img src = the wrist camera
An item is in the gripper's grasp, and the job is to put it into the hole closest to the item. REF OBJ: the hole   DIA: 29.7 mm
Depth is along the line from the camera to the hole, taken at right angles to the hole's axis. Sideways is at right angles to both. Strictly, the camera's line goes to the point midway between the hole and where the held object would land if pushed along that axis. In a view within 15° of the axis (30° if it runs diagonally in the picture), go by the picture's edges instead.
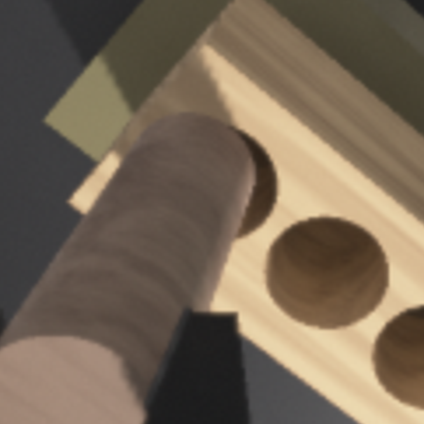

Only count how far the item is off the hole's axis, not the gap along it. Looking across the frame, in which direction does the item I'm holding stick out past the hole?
To the left.
